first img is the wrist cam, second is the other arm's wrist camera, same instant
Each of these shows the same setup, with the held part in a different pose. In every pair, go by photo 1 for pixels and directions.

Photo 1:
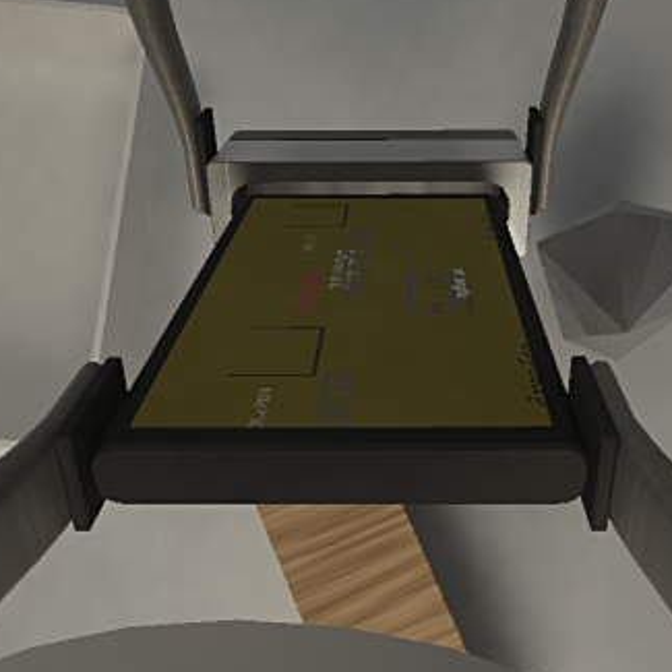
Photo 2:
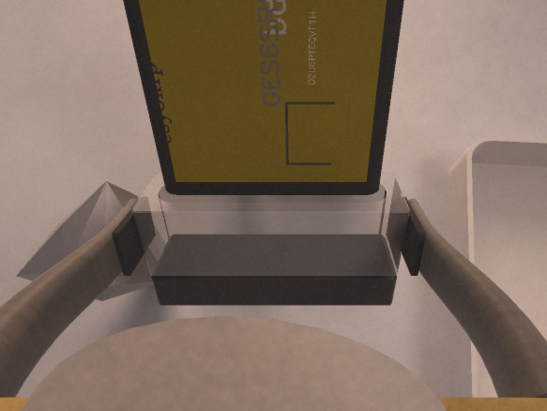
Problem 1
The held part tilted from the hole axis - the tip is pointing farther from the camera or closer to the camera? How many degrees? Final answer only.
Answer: 0 degrees
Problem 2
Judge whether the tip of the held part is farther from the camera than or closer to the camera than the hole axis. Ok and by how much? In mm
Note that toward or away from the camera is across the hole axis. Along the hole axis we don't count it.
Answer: 0.0 mm
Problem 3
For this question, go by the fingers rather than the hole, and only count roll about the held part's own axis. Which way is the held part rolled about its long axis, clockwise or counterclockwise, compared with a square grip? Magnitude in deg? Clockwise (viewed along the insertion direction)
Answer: 0 degrees
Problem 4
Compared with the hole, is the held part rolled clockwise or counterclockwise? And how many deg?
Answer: 0 degrees
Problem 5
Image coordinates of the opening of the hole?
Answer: [370, 211]

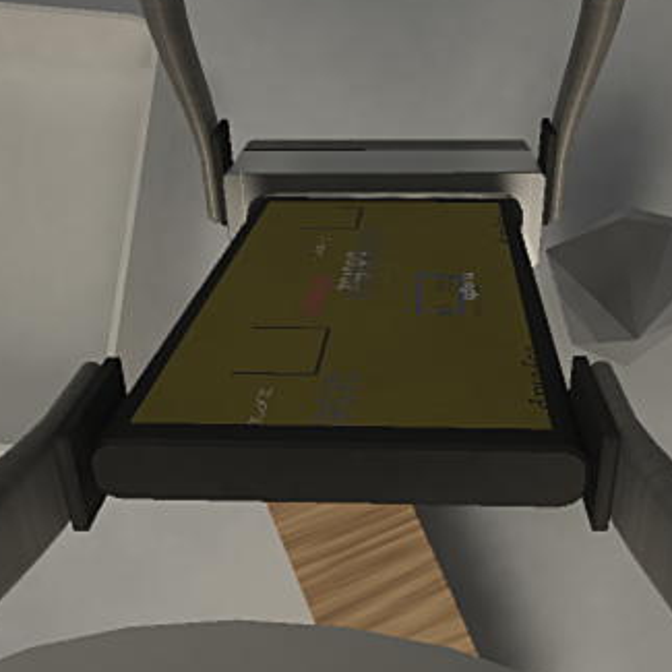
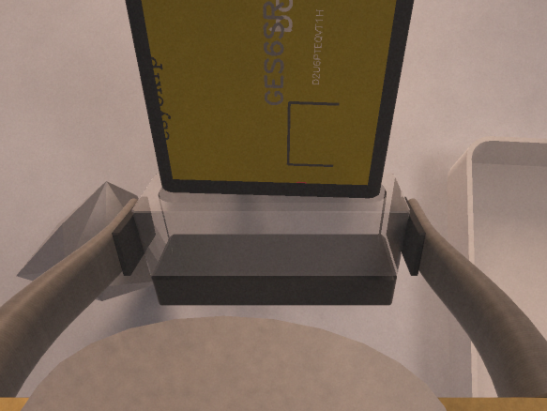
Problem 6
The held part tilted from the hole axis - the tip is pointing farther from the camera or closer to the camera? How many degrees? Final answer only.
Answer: 1 degree farther
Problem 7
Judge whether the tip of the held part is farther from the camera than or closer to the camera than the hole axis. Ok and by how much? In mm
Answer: 2.2 mm closer
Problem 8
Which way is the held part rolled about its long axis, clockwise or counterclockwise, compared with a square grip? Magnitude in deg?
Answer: 0 degrees
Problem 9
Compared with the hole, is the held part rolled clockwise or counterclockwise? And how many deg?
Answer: 0 degrees
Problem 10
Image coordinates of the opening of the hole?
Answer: [384, 221]

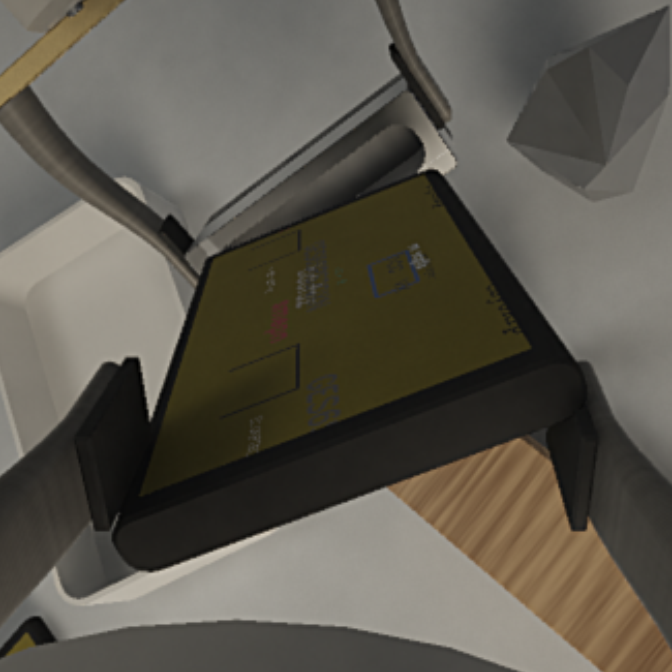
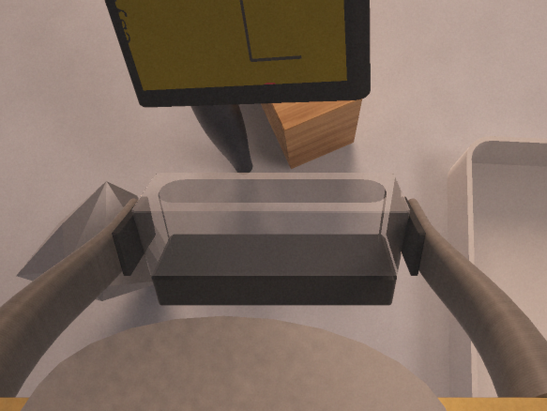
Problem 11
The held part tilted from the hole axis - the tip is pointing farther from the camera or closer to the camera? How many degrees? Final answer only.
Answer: 4 degrees farther
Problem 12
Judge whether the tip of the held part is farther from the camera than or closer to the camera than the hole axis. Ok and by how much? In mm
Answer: 4.8 mm closer
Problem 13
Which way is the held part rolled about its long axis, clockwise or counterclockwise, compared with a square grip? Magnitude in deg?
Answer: 20 degrees counterclockwise
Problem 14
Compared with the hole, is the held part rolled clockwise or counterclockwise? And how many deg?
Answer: 15 degrees clockwise
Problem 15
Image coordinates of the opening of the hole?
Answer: [317, 211]

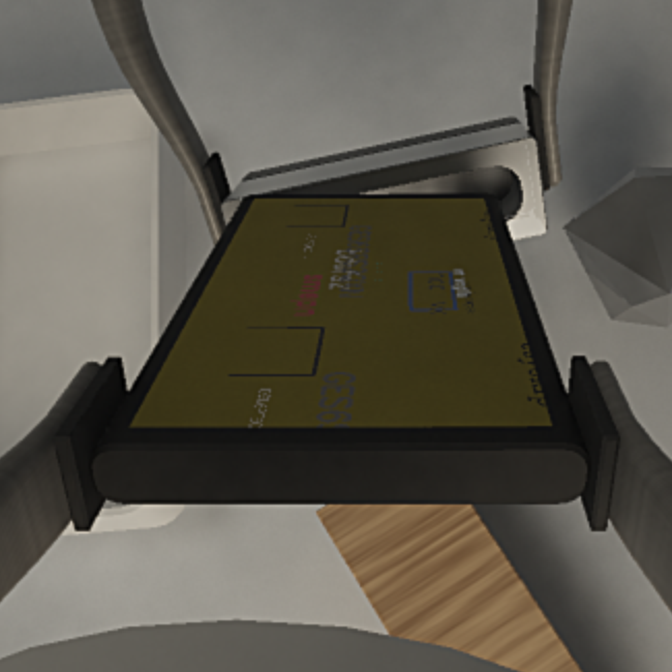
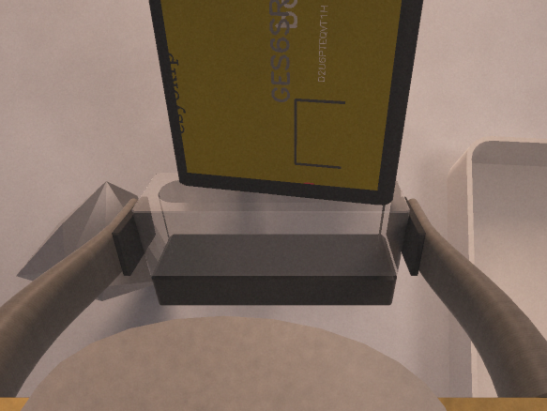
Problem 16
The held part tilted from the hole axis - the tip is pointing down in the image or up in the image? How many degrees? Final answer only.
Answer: 3 degrees up
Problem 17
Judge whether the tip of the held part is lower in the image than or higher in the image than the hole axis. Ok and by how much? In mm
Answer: 2.1 mm higher
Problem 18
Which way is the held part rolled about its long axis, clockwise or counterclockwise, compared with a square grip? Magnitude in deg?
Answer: 0 degrees
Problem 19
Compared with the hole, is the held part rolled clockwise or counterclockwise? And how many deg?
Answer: 11 degrees clockwise
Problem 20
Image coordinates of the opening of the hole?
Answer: [384, 218]

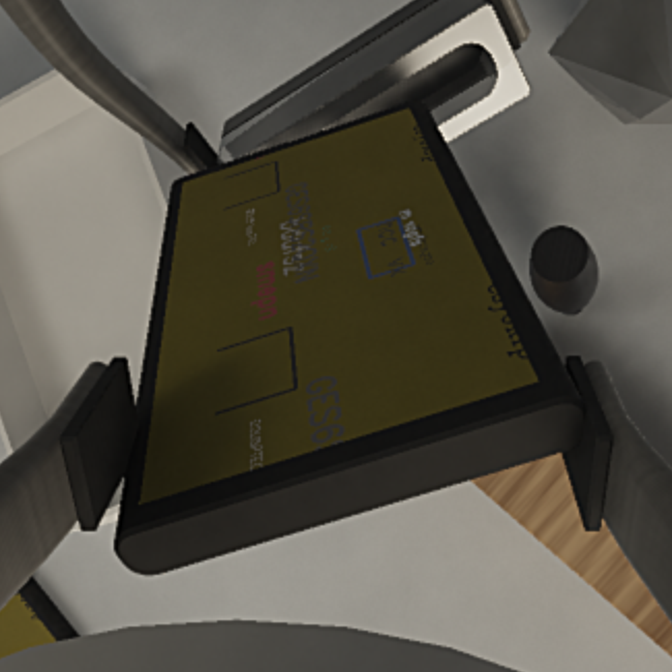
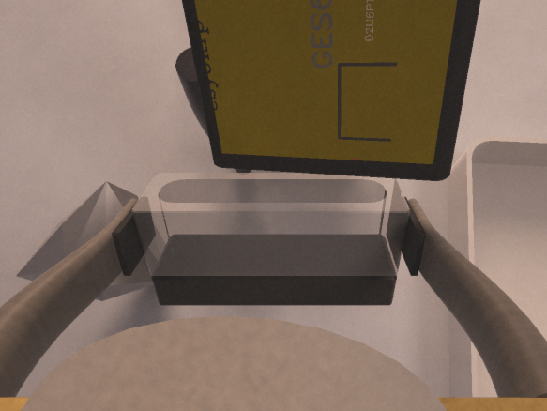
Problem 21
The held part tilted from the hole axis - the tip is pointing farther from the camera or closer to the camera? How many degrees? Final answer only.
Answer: 1 degree farther
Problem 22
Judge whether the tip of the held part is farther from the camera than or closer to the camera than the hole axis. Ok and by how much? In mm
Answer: 0.0 mm
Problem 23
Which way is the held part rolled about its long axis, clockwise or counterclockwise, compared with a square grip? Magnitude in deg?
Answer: 15 degrees counterclockwise
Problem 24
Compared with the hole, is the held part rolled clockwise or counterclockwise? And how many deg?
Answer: 14 degrees clockwise
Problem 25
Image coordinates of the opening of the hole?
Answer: [369, 134]

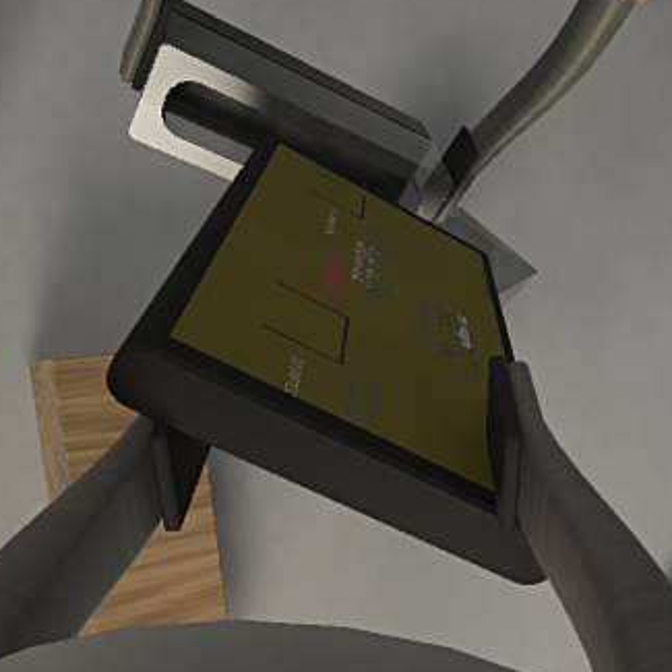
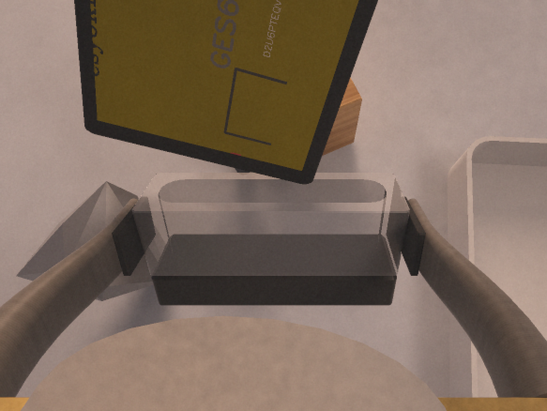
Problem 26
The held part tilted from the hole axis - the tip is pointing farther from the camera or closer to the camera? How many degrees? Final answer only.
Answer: 15 degrees farther
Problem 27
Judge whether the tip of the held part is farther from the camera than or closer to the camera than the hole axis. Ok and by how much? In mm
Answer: 13.0 mm farther
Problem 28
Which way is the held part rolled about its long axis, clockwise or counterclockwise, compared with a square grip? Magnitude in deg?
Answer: 29 degrees clockwise
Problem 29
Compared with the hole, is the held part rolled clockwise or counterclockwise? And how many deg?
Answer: 0 degrees
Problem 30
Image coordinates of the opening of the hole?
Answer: [299, 160]
